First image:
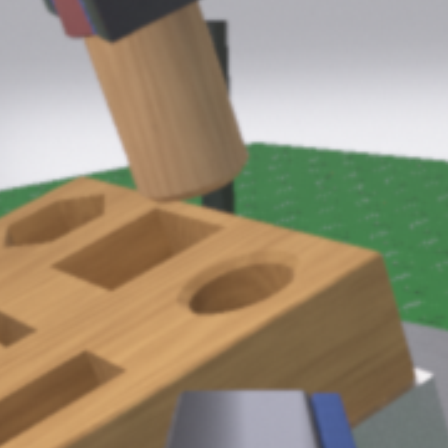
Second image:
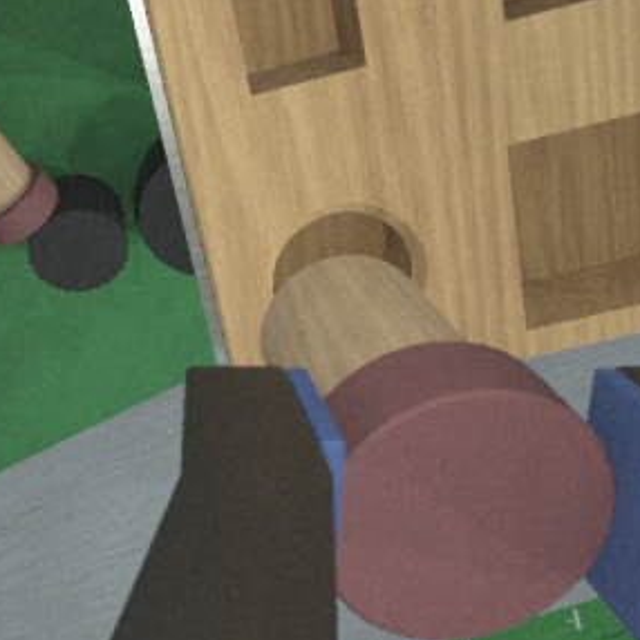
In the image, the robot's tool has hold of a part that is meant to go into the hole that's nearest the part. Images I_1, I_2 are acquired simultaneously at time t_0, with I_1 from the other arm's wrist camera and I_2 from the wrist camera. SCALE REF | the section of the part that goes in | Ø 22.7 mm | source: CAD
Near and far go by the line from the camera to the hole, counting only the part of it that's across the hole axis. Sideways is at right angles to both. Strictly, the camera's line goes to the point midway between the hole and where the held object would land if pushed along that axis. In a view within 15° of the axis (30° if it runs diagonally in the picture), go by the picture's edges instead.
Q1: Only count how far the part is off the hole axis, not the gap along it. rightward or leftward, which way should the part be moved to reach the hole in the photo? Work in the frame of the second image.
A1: rightward

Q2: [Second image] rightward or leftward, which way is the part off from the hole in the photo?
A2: leftward

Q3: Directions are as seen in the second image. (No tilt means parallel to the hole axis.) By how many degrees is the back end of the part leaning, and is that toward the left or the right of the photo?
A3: 2°, toward the right.

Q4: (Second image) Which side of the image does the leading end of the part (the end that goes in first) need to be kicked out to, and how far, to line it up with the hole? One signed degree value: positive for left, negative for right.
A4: -2°

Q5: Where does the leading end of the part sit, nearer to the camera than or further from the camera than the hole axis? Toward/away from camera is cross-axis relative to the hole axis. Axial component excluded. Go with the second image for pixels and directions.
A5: Nearer

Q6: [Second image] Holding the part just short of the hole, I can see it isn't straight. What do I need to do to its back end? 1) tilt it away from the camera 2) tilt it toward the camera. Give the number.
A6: 2

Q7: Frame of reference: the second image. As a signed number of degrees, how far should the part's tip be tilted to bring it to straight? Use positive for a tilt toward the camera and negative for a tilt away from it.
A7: -2°
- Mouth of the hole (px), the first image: (238, 281)
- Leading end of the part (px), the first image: (196, 182)
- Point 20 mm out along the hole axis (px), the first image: (209, 196)
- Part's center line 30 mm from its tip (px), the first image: (146, 36)
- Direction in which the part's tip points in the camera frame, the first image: [0.32, 0.88, 0.36]
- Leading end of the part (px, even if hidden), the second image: (339, 327)
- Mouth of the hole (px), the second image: (344, 282)
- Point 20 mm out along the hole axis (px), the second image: (375, 330)
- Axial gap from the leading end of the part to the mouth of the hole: 26.2 mm
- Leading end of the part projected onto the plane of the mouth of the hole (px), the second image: (304, 264)
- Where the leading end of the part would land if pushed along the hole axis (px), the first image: (235, 297)

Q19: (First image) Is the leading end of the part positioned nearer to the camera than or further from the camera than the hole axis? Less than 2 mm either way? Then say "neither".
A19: Nearer
